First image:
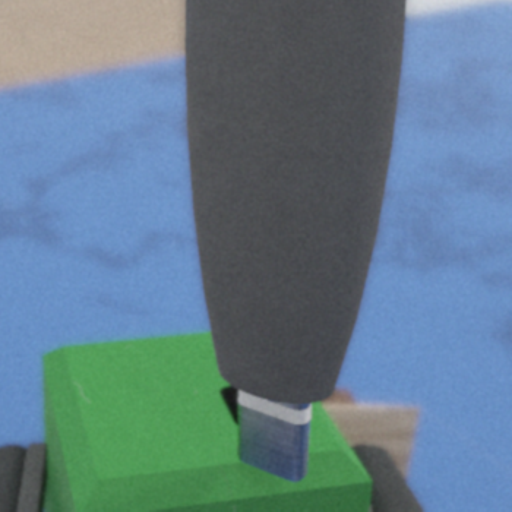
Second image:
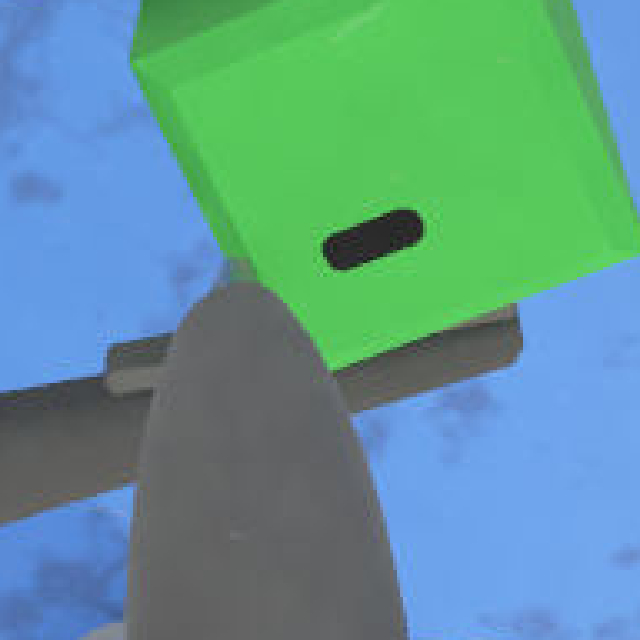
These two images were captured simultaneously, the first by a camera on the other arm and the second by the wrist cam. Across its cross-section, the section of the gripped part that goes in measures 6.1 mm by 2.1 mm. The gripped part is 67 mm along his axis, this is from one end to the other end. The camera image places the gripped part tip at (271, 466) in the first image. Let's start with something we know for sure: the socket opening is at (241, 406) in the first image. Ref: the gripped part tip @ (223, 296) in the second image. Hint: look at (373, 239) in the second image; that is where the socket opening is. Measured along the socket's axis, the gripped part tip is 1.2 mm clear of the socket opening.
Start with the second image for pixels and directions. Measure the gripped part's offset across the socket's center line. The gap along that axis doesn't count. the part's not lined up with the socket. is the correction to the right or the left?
to the right

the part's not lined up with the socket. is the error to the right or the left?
to the left

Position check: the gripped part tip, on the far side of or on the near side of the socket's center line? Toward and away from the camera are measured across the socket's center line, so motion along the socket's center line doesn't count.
Far side

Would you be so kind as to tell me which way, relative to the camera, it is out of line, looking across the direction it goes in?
Away from the camera

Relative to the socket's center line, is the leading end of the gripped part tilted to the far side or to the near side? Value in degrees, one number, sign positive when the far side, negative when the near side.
1

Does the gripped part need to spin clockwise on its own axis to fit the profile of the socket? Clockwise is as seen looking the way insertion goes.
Yes

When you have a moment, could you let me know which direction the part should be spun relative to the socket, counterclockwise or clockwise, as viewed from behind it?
Clockwise

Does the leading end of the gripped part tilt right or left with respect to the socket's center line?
Left

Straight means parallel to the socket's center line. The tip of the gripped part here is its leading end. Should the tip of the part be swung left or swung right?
It should be swung right.

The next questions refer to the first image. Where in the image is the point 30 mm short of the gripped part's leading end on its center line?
(287, 106)

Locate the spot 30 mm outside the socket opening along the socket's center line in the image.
(256, 91)

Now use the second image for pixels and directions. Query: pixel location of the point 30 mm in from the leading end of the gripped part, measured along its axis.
(251, 546)

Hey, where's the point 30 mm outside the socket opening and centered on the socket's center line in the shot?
(386, 488)

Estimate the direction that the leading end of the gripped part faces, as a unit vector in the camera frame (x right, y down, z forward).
[-0.02, -0.34, 0.94]

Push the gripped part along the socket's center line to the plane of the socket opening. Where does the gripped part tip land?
(223, 288)

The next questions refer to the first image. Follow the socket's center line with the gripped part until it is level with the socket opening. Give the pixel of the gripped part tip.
(270, 478)
